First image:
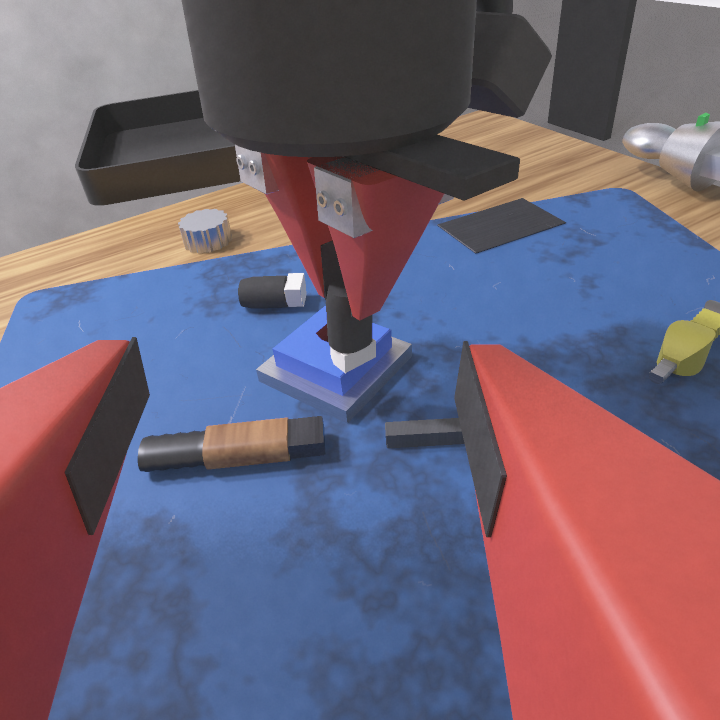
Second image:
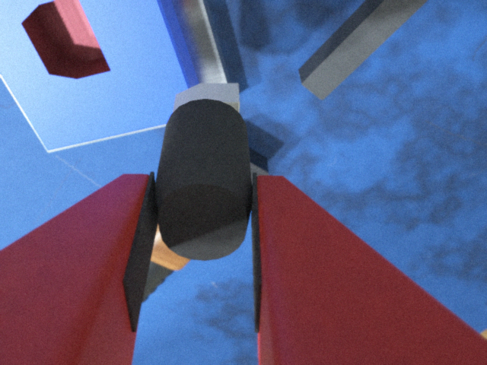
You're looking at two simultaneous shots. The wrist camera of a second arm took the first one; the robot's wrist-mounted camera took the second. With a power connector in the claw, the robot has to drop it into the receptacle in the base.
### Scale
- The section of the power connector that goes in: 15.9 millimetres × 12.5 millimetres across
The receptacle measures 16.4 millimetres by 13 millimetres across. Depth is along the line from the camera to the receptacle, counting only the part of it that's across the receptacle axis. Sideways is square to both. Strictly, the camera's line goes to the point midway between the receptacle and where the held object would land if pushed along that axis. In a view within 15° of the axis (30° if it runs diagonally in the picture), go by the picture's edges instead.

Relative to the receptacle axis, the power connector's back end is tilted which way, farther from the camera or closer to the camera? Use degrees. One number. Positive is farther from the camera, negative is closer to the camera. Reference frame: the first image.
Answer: 1
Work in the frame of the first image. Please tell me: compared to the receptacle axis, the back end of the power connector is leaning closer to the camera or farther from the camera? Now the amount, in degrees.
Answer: farther, 1°
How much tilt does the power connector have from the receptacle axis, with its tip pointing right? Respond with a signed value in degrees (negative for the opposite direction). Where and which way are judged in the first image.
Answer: -3
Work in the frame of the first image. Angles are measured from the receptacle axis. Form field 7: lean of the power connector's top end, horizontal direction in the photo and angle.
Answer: Right, 3°
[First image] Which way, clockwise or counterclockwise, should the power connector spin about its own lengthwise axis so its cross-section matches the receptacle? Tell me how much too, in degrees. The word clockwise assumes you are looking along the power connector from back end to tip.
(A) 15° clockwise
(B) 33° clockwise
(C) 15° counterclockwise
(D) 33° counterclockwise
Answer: C
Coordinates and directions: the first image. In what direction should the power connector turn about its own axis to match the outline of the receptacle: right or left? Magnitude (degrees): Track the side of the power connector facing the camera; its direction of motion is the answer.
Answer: right, 15°
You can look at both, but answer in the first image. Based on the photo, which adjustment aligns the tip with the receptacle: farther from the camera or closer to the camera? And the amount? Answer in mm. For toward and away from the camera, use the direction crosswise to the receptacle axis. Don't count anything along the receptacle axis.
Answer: farther, 31.0 mm
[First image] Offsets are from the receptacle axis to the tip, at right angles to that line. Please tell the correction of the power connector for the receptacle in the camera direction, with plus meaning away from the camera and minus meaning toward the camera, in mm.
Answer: +31.0 mm
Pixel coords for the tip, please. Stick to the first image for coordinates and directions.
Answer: (351, 358)
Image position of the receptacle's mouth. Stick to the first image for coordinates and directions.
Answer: (334, 330)
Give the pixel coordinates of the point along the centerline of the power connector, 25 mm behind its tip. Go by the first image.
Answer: (349, 306)
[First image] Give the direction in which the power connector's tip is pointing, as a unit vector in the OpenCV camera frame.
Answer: [0.03, 0.79, 0.61]
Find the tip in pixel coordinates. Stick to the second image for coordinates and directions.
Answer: (207, 118)
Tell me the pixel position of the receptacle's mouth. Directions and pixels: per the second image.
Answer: (64, 42)
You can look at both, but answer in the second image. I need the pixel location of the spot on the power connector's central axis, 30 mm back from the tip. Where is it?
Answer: (203, 209)
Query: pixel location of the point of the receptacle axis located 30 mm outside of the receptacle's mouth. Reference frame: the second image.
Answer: (15, 122)
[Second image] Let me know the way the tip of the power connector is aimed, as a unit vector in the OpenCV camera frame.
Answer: [-0.04, -0.59, 0.81]
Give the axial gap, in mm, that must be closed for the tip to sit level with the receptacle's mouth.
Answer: 8.5 mm
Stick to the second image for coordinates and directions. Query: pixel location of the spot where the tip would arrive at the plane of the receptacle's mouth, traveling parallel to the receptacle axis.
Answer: (208, 97)
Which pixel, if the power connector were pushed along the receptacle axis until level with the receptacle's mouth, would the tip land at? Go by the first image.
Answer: (352, 373)
